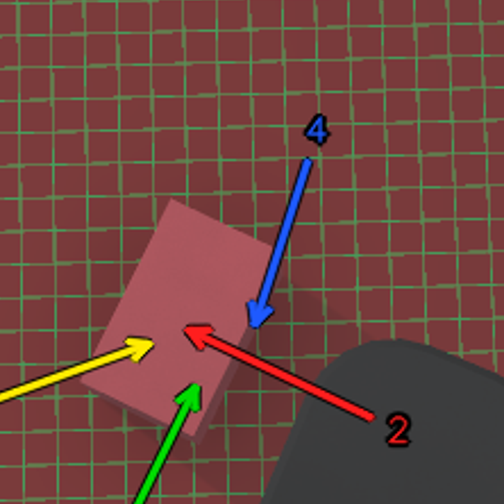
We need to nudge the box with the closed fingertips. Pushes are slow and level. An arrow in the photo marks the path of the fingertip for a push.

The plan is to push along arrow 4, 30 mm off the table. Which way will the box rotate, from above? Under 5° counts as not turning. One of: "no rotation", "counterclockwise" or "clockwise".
clockwise
